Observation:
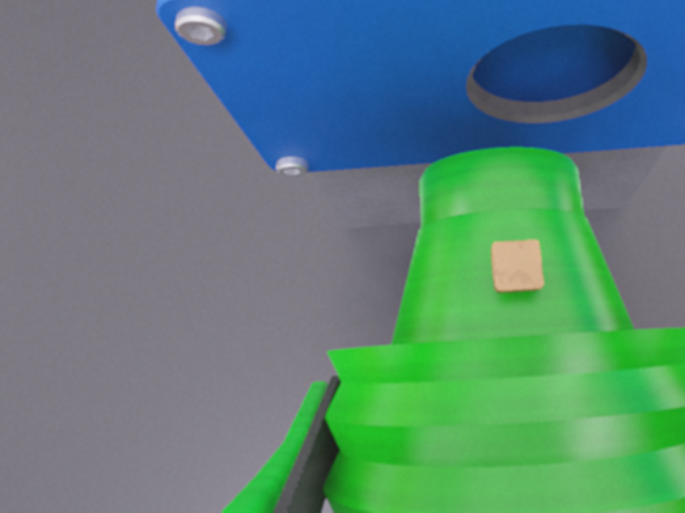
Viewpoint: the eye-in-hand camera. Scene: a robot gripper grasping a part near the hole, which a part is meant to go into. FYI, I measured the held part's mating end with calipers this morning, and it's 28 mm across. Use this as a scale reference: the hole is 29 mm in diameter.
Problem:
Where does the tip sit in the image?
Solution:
(497, 171)
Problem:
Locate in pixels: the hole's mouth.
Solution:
(555, 80)
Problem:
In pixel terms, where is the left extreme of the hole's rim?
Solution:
(472, 92)
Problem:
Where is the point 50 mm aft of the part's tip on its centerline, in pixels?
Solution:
(525, 499)
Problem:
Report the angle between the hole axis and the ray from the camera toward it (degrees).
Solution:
59°
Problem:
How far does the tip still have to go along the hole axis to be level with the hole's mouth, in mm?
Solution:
11.7 mm
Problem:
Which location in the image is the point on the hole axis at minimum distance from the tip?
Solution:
(566, 140)
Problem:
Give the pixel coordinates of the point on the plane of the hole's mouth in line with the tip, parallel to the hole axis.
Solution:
(491, 114)
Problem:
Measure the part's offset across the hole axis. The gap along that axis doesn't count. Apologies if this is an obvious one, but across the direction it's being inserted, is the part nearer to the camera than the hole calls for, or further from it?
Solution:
further
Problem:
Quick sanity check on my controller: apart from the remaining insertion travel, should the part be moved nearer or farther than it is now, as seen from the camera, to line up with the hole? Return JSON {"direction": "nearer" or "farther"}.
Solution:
{"direction": "nearer"}
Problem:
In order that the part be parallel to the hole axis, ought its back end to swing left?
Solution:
no
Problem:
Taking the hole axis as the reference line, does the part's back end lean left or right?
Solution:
left
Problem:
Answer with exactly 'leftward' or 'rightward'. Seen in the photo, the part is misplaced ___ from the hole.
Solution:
leftward
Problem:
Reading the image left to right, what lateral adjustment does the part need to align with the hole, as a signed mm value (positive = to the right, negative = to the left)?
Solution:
+12.3 mm
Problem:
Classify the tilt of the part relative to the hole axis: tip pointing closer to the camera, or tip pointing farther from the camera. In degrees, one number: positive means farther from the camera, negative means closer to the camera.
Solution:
-6
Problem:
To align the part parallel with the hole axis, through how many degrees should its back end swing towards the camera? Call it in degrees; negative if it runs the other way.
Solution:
6
